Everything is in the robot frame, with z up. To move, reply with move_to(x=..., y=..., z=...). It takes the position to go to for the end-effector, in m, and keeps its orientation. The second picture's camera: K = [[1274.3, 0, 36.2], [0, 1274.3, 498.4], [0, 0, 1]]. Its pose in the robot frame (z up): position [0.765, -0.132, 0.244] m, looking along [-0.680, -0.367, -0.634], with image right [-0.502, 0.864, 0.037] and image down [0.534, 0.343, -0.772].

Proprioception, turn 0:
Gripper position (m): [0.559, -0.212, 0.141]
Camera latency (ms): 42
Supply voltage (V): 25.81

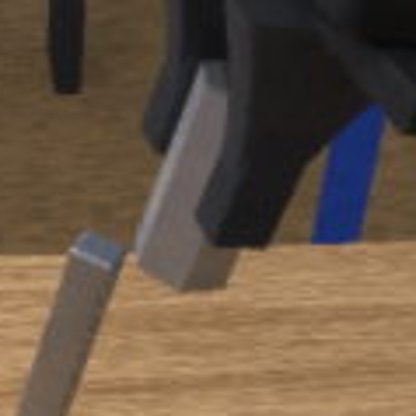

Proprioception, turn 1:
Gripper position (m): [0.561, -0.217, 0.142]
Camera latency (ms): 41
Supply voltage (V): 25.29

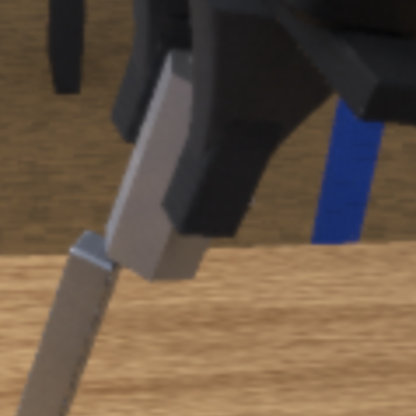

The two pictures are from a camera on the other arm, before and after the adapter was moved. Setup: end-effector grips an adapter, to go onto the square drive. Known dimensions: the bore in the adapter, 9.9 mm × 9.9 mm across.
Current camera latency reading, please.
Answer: 41 ms
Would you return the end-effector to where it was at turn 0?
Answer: move_to(x=0.559, y=-0.212, z=0.141)
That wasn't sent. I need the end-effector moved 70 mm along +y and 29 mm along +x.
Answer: move_to(x=0.590, y=-0.147, z=0.142)
